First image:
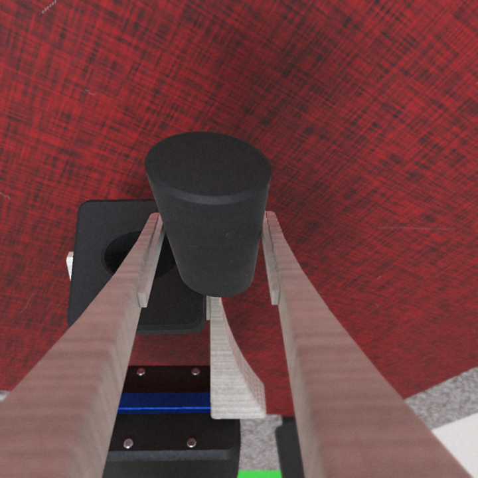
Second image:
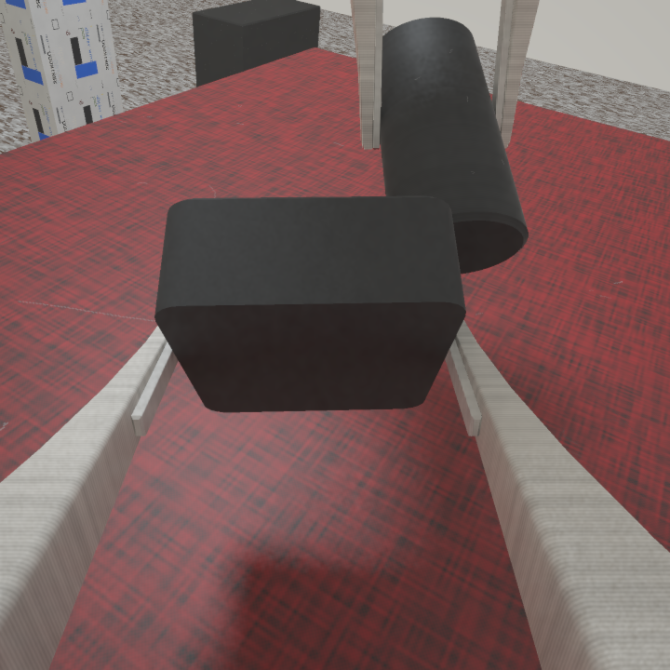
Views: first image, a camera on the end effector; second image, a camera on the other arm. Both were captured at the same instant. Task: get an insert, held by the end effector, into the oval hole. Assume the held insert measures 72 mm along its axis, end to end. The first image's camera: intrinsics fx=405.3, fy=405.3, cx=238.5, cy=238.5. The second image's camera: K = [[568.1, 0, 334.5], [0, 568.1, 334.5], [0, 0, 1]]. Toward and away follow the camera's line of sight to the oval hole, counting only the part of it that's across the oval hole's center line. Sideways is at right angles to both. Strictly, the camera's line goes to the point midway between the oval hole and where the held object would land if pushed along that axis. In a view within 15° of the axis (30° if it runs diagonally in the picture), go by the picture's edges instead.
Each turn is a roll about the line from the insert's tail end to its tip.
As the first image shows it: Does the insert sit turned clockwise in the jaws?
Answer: Yes
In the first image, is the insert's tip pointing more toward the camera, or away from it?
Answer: Away
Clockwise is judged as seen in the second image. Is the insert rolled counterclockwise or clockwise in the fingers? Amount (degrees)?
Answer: 9° counterclockwise
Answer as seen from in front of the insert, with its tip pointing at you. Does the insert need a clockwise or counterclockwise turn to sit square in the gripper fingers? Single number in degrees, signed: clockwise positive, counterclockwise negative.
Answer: 9
